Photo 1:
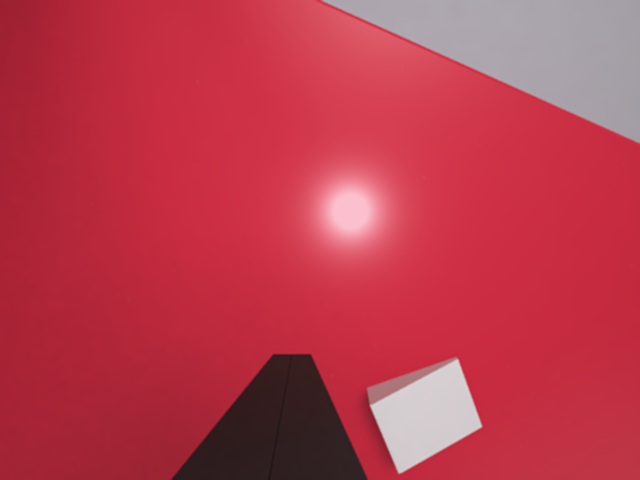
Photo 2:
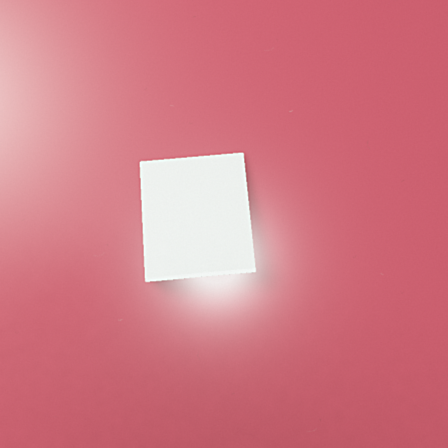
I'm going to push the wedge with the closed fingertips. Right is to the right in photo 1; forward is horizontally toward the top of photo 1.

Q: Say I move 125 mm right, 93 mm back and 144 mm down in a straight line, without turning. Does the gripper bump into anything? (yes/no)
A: no
